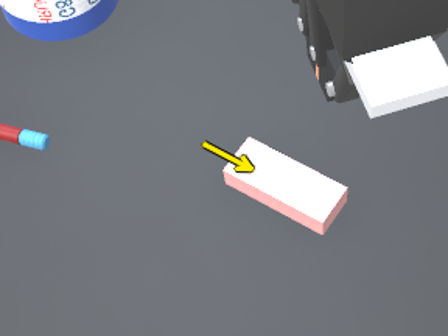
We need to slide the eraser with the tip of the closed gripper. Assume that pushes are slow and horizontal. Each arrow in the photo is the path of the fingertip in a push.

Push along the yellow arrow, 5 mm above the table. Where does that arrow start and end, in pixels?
From (204, 144) to (251, 168)

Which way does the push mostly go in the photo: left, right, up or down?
right

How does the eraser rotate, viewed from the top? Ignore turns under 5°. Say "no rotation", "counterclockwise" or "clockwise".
no rotation
